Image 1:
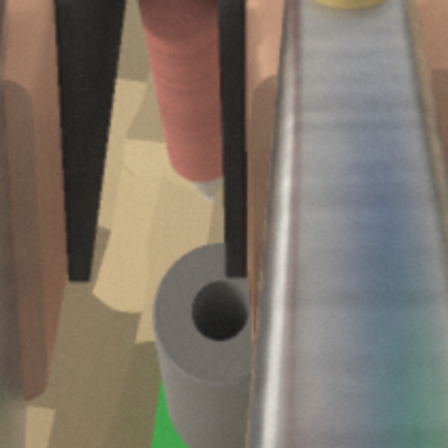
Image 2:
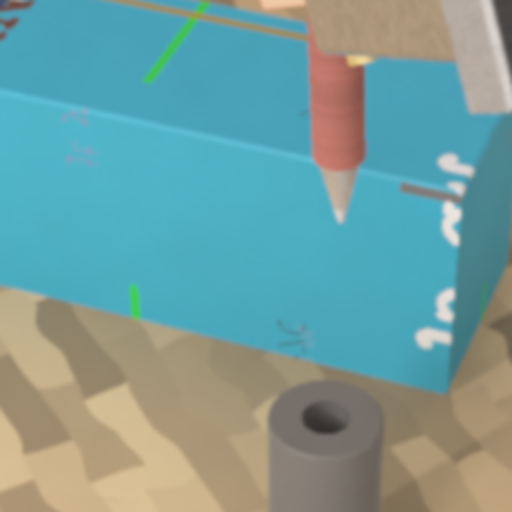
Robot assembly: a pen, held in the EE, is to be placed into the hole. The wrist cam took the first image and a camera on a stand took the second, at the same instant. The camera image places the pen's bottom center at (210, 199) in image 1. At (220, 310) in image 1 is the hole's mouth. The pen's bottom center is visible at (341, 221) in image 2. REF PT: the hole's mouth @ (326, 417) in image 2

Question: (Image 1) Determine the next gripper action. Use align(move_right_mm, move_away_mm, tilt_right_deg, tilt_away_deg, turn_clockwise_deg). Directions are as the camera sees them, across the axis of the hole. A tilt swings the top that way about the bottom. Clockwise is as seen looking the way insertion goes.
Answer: align(0.2, 2.8, 2, -1, 0)
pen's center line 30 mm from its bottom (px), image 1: (188, 55)
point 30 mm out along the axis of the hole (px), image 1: (213, 217)
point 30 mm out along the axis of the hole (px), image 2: (328, 271)
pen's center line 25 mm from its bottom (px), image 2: (337, 74)
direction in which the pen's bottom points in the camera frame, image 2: [0.04, 0.67, 0.74]
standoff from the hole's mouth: 41 mm
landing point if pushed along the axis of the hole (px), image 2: (336, 427)
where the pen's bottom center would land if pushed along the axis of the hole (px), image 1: (220, 331)

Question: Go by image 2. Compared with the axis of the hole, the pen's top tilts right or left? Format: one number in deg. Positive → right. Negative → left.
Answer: -2
